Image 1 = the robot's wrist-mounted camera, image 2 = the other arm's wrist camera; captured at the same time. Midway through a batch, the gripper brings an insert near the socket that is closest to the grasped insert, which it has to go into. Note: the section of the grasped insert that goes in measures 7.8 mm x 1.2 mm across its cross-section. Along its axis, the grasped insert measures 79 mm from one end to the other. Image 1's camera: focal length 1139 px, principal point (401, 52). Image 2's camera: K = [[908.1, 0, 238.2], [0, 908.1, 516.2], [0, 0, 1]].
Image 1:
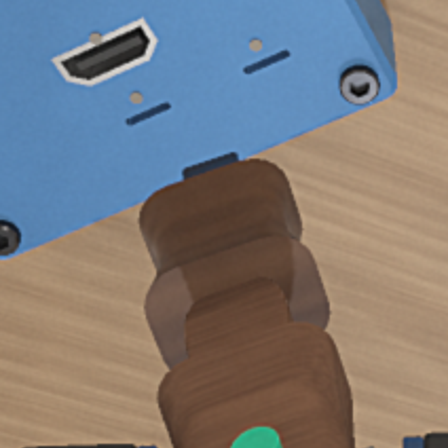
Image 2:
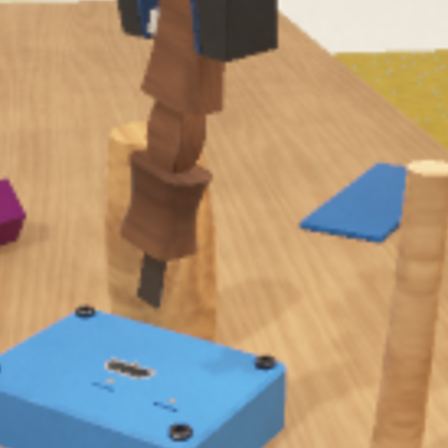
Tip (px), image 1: (210, 163)
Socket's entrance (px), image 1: (266, 62)
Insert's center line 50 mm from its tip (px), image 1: (255, 391)
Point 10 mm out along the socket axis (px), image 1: (263, 94)
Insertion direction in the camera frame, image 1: [-0.06, -0.48, 0.88]
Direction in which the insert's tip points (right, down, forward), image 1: [-0.24, -0.35, 0.91]
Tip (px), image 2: (148, 302)
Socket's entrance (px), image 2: (165, 406)
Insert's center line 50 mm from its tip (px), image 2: (181, 104)
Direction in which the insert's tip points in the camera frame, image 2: [-0.21, 0.72, 0.66]
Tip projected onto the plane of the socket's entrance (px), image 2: (154, 397)
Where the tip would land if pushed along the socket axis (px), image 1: (226, 62)
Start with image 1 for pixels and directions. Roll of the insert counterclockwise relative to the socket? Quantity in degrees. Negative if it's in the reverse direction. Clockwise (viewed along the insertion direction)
-11.6
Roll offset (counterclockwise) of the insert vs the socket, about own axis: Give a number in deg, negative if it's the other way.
-11.6
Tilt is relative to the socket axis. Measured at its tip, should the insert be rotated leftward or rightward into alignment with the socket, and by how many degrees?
Rightward, 9.2°
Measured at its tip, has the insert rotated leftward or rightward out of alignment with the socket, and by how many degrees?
Leftward, 9.2°
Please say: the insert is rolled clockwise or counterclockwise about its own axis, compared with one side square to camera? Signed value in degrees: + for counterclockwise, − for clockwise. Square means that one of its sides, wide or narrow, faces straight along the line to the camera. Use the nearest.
+7.6
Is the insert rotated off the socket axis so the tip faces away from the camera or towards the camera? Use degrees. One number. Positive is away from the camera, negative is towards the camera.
+9.3
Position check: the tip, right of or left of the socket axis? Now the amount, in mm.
Left, 6 mm
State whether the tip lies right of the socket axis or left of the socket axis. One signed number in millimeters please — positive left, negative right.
+6
